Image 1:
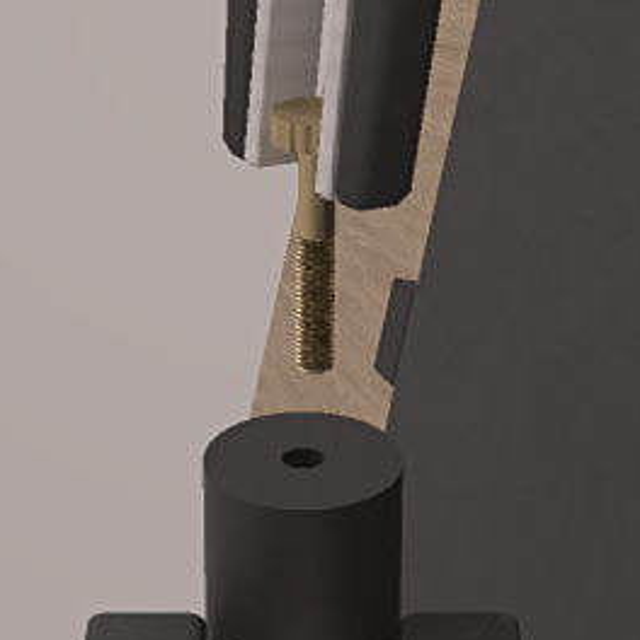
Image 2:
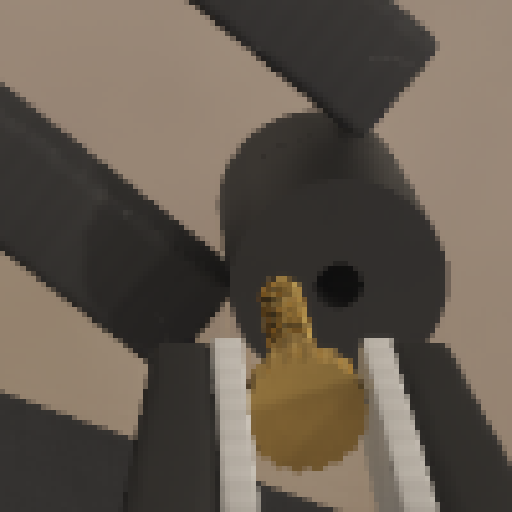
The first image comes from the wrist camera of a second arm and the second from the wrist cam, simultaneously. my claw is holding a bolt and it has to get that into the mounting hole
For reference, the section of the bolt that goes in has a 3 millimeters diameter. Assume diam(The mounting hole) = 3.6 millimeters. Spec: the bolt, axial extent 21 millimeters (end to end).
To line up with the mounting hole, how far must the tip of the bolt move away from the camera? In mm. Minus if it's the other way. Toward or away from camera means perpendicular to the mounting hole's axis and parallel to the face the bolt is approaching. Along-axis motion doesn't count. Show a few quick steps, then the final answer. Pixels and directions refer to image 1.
Image 1: tip at (315, 366), mounting hole at (303, 458)
Image 2: tip at (280, 296), mounting hole at (338, 286)
Let g be the gap along the axis, d the offset away from image 1's camera, and s the offset to the right in image 1
s ≈ 1.0 mm
In image 1 it looks 7.0 mm out along the axis: 0.88 g + 0.48 d = 7.0
In image 2 it looks -0.6 mm out along the axis: 0.32 g + 0.8 d + 0.51 s = -0.6
Solving: g = 11.1 mm, d = -5.8 mm
Answer: 5.8

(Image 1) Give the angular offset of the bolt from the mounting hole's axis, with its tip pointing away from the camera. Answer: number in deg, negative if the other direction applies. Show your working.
If it were straight, the bolt would be seen about 64° from end-on
It's seen about 64° from end-on
Its tail end leans 64 - 64 = 0°
Answer: 0

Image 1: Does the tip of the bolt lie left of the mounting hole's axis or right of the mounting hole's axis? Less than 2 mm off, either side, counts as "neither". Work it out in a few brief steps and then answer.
Tip at (315, 366), mounting hole at (303, 458)
Gap along the axis ≈ 11.1 mm
Pushed straight in, it lands at (314, 494)
Its miss has a component of 11.9 px right
Scale that way ≈ 12.38 px/mm
Offset = 11.9 / 12.38 = 1.0 mm
Answer: neither
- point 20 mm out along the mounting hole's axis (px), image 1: (303, 231)
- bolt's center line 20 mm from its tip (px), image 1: (317, 123)
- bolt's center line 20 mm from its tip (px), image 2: (304, 408)
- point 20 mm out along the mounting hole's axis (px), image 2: (370, 382)
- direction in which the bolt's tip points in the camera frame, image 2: [0.00, -0.38, 0.92]
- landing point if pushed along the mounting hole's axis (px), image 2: (270, 249)

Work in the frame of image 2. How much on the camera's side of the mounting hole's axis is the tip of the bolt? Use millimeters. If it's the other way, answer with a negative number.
4.2
